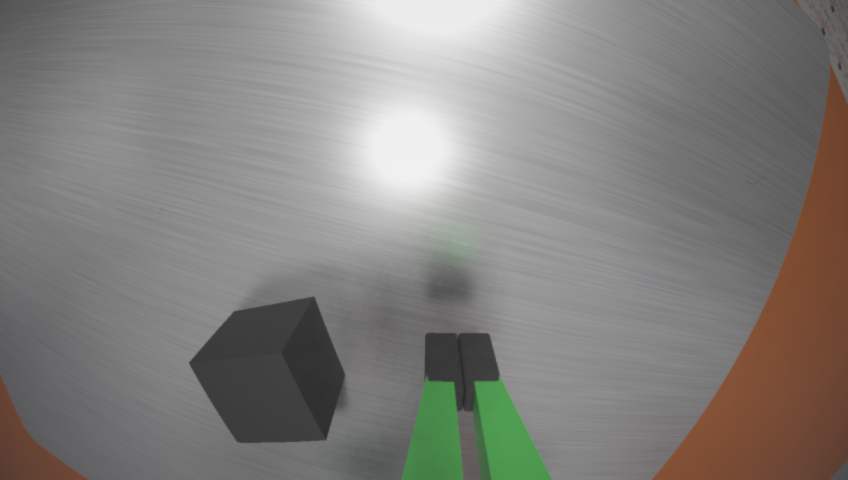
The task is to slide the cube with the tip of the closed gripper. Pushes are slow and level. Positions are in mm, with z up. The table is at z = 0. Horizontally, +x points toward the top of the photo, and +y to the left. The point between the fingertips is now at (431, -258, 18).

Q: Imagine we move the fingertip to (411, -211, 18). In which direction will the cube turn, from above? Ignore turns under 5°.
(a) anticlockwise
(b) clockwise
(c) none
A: b
